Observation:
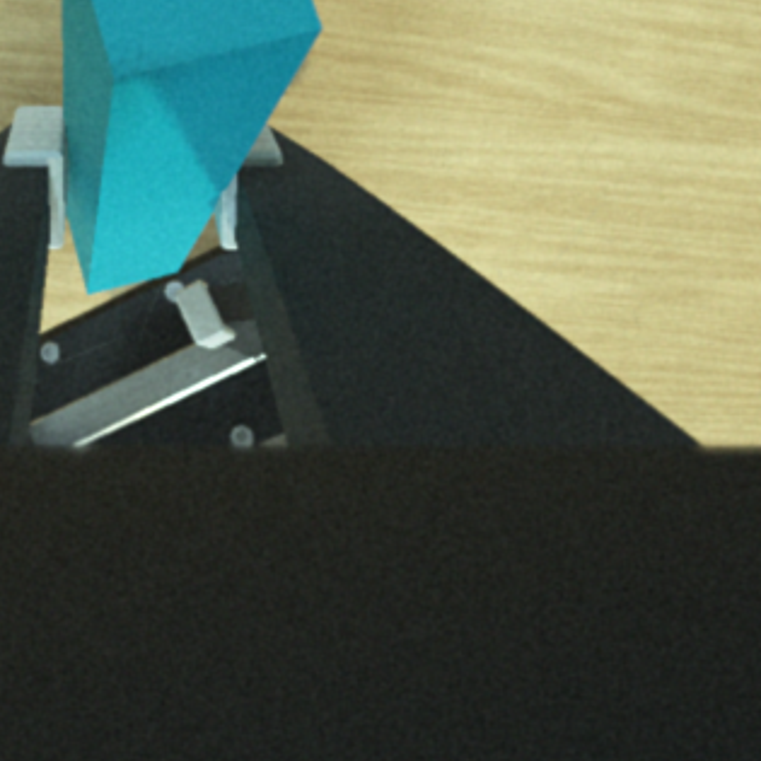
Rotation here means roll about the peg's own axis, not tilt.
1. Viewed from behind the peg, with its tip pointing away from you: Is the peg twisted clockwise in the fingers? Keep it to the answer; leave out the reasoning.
no
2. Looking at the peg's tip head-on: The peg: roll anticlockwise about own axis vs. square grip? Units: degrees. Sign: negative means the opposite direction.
-14.8
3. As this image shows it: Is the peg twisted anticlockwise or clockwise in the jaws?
anticlockwise
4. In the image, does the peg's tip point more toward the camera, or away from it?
away
